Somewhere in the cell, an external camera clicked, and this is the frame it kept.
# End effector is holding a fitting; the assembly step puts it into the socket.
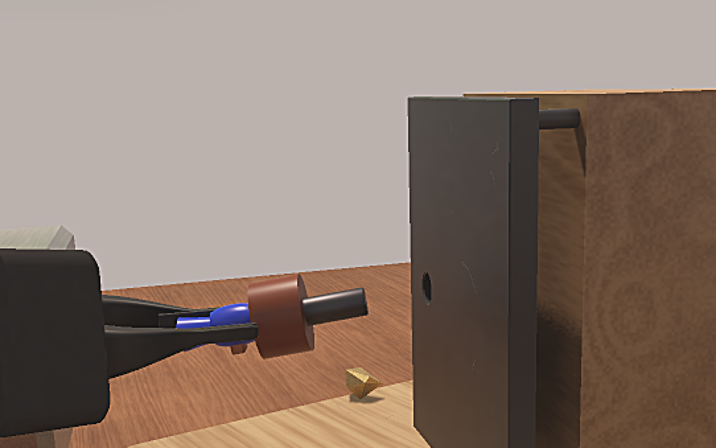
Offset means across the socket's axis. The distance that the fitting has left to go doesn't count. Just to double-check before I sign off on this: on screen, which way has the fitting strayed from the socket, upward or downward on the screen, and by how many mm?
Downward, 2.7 mm

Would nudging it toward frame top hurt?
No

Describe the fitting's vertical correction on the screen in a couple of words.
Move it up

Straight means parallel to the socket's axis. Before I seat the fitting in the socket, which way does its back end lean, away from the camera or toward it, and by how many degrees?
Away from the camera, by 16 degrees.

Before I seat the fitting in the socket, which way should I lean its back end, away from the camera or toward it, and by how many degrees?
Toward the camera, by 16 degrees.

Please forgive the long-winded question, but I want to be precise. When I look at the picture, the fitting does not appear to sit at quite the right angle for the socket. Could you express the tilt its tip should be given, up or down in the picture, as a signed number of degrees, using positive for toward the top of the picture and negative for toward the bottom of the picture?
-6°
